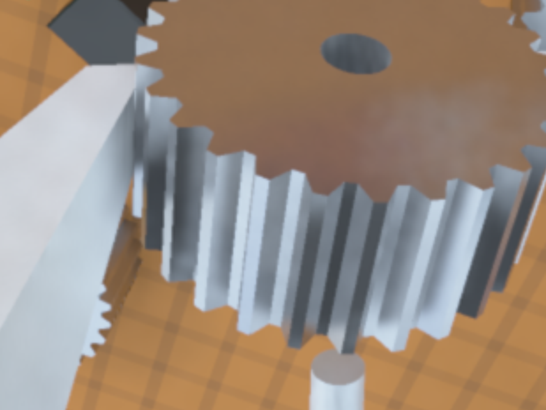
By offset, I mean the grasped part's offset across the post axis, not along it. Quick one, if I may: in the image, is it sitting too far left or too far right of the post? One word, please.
left

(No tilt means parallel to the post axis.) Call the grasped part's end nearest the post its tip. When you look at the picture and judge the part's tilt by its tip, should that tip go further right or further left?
The tip should go further right.

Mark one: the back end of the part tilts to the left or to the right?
right

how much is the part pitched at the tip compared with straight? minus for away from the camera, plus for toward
-11°
